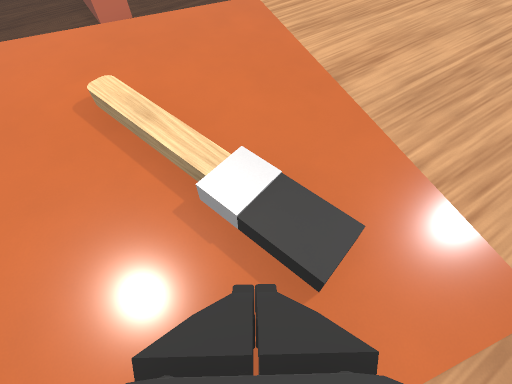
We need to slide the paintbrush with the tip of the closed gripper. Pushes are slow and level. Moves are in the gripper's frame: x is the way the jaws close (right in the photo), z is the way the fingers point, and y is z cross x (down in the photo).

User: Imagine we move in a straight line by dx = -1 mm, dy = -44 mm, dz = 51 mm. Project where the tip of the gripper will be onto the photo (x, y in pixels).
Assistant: [249, 162]

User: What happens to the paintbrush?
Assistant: It slides, and turns counterclockwise by about 20° (seen from above).
